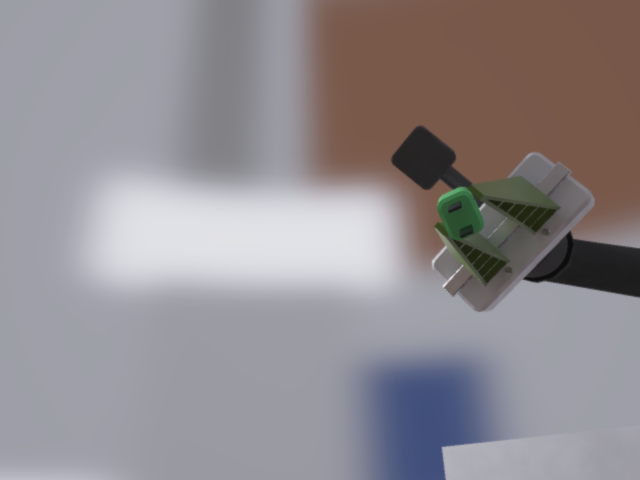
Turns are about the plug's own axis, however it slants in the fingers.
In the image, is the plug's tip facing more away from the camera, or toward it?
Toward
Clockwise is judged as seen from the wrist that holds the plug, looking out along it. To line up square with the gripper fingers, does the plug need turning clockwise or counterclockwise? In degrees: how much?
Clockwise, 25 deg
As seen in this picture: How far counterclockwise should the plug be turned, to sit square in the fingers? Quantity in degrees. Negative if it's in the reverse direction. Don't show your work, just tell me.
25
